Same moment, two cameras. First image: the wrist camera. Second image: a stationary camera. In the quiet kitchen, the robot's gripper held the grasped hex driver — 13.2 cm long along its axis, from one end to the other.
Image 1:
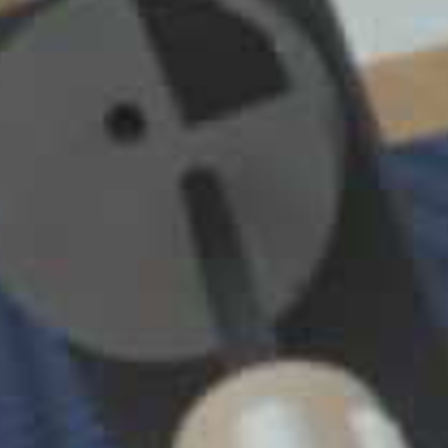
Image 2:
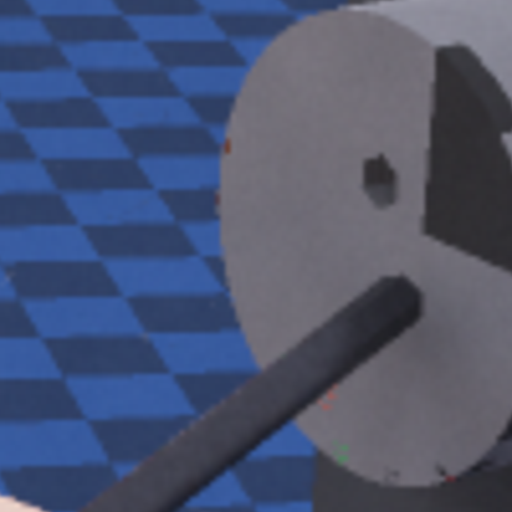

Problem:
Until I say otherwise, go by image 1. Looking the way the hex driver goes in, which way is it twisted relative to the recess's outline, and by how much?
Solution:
Clockwise, 12°
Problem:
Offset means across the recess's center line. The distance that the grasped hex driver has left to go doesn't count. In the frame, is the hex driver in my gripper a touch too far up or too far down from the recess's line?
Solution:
down
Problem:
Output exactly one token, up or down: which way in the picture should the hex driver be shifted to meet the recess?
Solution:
up
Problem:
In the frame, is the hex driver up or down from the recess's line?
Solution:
It's down from the line in the frame.
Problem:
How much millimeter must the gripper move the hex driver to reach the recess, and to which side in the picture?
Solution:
9.1 mm to the left
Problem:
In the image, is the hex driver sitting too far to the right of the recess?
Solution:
Yes
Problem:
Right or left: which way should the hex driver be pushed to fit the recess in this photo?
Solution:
It should be pushed to the left.
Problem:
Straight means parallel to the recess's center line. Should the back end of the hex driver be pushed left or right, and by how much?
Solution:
Left, 15°
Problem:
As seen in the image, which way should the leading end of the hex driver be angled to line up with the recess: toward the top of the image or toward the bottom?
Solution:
bottom
